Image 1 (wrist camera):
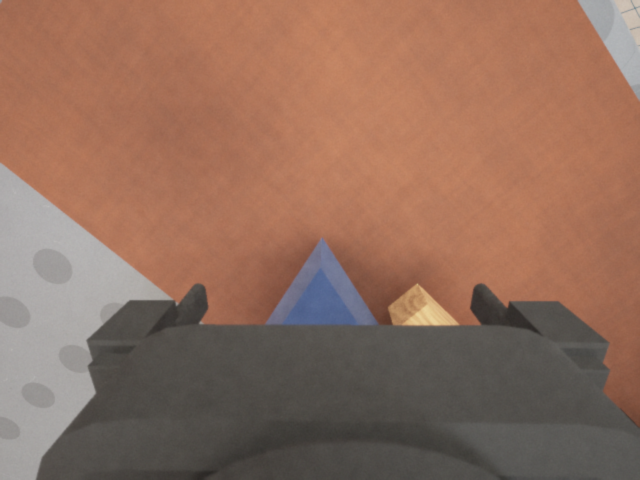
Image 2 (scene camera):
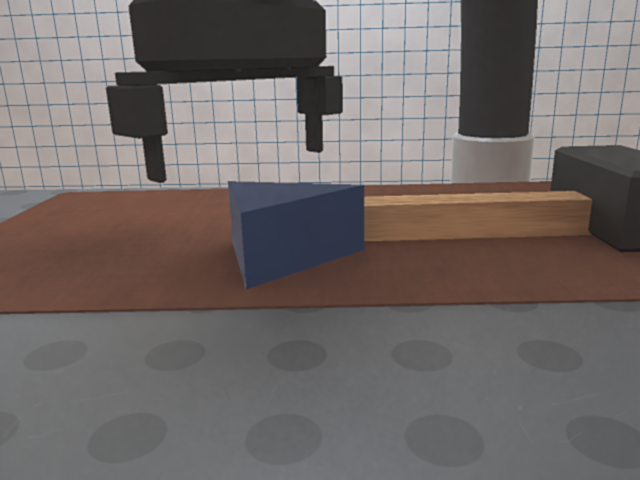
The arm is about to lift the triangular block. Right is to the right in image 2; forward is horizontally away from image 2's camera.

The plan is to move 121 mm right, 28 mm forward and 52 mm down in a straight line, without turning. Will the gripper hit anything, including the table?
Yes
